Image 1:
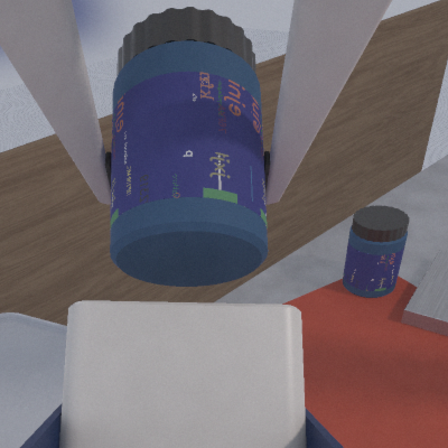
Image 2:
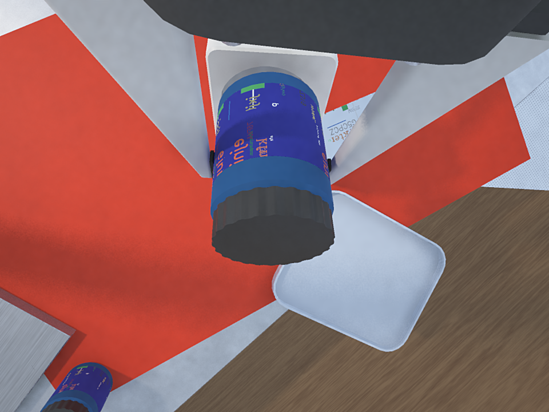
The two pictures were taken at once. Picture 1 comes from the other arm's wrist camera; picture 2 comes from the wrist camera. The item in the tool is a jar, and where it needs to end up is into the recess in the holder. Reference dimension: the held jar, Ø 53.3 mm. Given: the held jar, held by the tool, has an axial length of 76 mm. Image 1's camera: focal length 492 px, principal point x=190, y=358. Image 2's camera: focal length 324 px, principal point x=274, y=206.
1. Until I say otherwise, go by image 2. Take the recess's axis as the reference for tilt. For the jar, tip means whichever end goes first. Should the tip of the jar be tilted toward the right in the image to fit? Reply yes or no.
yes
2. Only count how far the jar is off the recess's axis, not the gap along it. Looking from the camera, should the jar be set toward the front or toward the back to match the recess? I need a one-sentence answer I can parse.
It should be set toward the back.
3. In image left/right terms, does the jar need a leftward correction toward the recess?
Yes
